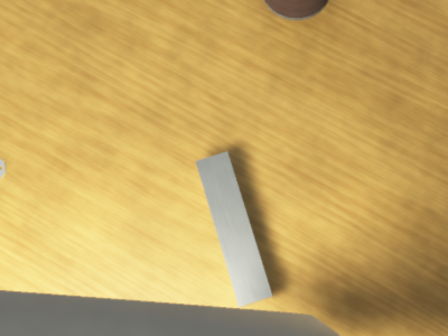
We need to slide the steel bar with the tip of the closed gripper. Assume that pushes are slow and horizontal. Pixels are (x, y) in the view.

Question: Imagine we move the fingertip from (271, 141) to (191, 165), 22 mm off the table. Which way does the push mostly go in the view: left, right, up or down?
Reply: left

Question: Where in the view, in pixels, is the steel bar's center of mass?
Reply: (234, 229)

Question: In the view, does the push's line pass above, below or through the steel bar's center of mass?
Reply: Above it

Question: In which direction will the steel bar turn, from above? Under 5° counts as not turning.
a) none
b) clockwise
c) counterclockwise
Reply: c
